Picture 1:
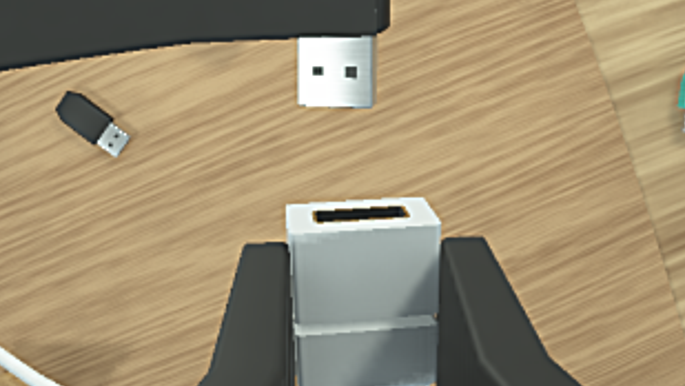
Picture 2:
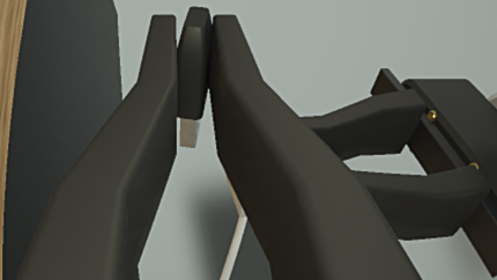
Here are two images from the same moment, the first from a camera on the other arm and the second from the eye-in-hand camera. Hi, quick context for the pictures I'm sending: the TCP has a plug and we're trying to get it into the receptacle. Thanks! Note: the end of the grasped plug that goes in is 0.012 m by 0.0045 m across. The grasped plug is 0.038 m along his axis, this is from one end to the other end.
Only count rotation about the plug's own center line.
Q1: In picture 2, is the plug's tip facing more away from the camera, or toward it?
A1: away
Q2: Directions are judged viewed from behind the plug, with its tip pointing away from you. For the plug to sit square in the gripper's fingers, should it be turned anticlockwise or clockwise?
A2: anticlockwise
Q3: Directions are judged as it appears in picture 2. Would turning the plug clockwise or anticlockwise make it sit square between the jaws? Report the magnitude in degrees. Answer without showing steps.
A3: 11° anticlockwise
